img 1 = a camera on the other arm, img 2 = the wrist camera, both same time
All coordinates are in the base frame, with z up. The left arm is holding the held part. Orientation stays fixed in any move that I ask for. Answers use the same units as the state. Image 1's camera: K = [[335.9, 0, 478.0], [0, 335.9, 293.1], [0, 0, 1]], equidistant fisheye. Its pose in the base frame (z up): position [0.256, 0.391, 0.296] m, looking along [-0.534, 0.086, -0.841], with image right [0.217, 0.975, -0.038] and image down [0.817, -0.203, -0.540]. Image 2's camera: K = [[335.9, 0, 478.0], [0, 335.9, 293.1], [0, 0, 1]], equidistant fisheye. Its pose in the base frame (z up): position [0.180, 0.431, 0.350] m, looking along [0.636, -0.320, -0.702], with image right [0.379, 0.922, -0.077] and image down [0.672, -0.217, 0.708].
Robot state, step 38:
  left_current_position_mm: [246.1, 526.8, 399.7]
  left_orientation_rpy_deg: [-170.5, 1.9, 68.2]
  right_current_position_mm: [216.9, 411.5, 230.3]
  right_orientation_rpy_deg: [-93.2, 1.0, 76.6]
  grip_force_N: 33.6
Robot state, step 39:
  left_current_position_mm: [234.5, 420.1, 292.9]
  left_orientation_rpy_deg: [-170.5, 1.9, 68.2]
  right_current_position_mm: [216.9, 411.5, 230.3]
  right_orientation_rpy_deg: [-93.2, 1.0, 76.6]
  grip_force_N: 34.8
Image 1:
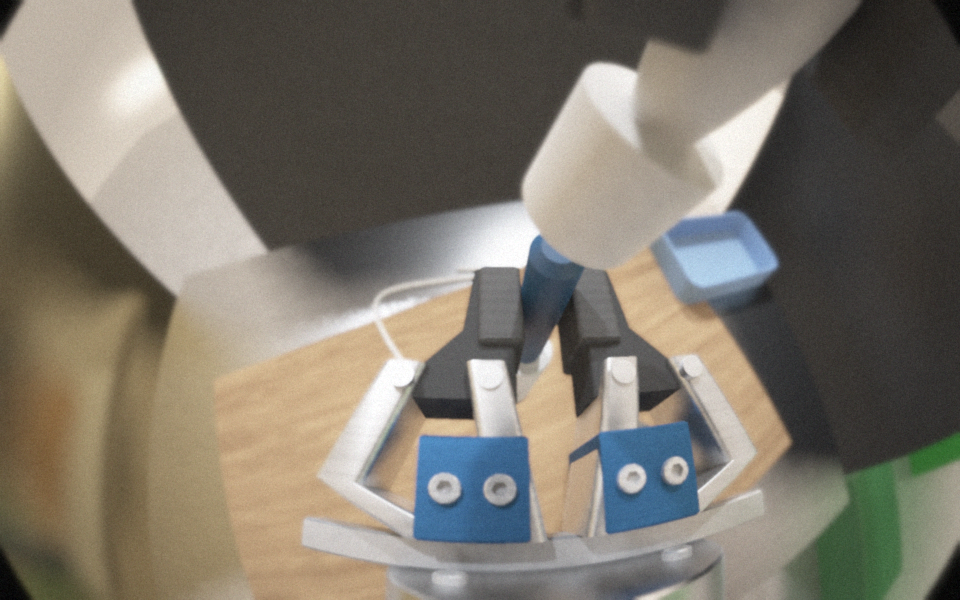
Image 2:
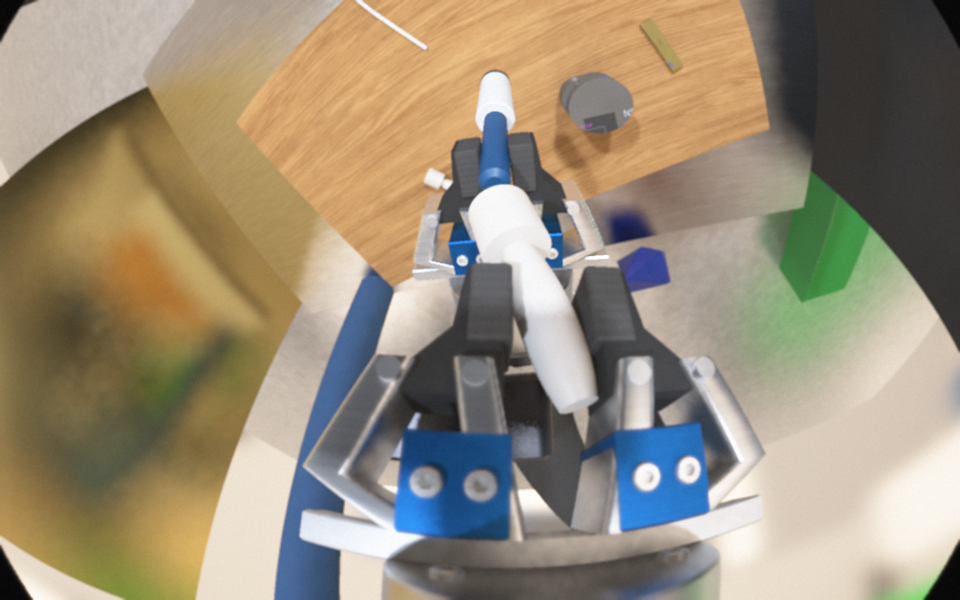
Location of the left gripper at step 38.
[246.1, 526.8, 399.7]
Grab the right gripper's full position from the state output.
[216.9, 411.5, 230.3]
